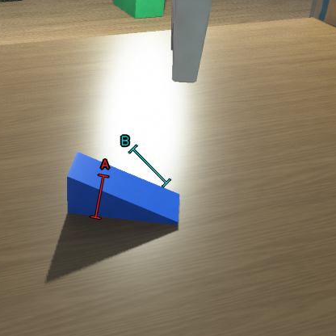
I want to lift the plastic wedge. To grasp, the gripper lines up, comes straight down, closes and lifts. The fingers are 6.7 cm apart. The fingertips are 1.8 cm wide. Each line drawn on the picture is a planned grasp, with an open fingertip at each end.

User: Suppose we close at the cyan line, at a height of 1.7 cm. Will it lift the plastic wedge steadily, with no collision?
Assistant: No
